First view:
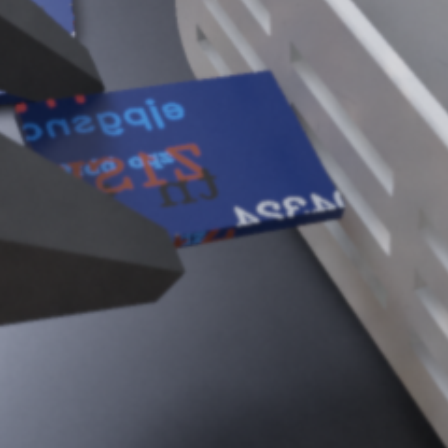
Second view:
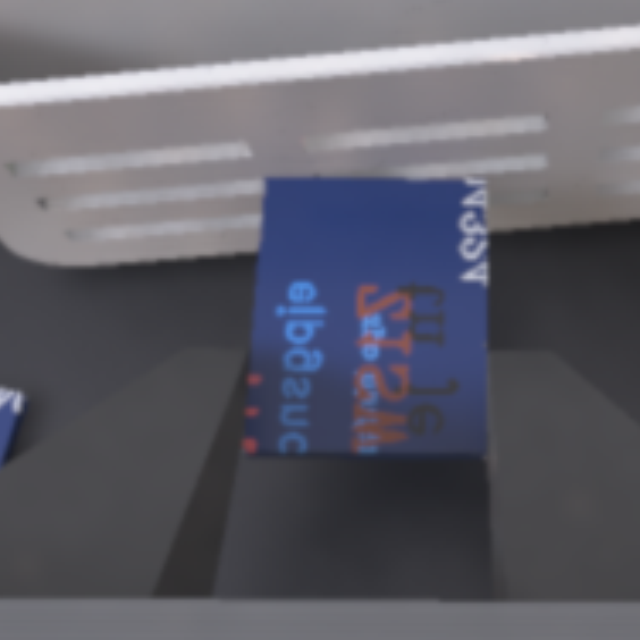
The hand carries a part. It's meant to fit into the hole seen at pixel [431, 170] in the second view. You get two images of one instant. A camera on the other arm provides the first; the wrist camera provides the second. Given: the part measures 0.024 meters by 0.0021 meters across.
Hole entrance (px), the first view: (337, 175)
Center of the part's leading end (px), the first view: (306, 141)
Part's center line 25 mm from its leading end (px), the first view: (101, 173)
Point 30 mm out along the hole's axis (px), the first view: (93, 256)
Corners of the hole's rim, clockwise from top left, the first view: (290, 100), (390, 234), (388, 256), (291, 122)
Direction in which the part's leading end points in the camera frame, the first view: [0.92, -0.16, 0.36]
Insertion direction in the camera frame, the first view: [0.90, -0.31, 0.30]
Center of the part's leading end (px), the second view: (375, 181)
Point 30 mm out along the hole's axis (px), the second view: (449, 435)
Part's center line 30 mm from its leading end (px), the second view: (366, 437)
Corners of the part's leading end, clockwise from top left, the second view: (264, 175), (485, 177), (484, 188), (266, 185)
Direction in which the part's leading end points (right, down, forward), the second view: [0.01, -0.90, 0.44]
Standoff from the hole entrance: 0.11 cm
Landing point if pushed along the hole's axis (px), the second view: (375, 172)
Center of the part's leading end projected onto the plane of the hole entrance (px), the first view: (314, 138)
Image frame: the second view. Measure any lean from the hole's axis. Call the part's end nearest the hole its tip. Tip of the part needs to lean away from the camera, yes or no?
No
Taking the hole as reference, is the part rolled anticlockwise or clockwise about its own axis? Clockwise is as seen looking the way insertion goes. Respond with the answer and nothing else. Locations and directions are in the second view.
Clockwise
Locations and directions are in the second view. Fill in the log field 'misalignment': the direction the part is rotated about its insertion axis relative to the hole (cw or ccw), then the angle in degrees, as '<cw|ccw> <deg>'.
cw 4
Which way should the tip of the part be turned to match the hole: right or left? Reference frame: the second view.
Left
